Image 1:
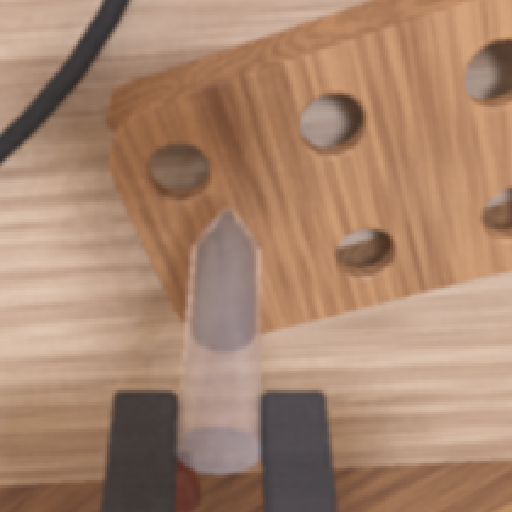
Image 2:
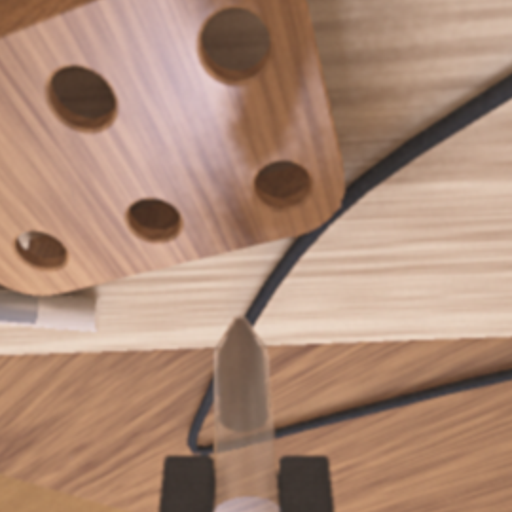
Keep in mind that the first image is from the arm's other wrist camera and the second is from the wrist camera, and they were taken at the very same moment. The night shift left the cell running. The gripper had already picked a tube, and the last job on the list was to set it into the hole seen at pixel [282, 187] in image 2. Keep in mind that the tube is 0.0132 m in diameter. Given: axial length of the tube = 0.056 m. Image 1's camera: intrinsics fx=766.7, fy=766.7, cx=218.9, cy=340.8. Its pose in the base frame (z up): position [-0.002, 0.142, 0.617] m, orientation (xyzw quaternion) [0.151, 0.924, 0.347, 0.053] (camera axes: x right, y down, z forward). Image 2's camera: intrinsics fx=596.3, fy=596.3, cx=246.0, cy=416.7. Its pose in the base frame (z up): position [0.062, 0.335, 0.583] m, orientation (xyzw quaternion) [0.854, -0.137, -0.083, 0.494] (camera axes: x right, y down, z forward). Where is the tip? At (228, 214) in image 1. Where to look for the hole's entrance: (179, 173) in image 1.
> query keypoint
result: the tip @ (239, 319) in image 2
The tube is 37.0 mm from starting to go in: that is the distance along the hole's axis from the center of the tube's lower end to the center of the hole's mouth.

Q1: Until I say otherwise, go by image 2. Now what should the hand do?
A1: Swing the tube's back end 3 degrees left and 8 degrees to the far side, pivoting on its tip. Shift the tube 11.7 mm right and 11.0 mm to the near side. Then push it straight in.
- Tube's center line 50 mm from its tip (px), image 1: (219, 417)
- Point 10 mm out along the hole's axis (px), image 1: (178, 194)
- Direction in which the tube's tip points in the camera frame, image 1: [0.04, -0.75, 0.66]
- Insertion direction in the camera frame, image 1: [-0.01, -0.66, 0.75]
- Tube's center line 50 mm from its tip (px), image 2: (246, 486)
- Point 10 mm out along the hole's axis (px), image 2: (283, 212)
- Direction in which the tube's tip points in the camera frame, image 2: [-0.04, -0.79, 0.61]
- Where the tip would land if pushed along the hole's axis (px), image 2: (241, 219)
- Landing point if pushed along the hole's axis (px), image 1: (225, 131)
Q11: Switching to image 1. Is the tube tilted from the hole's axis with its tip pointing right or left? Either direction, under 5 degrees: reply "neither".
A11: neither
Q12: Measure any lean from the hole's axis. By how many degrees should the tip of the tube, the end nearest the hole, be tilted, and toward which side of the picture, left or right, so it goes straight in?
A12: 2° to the left
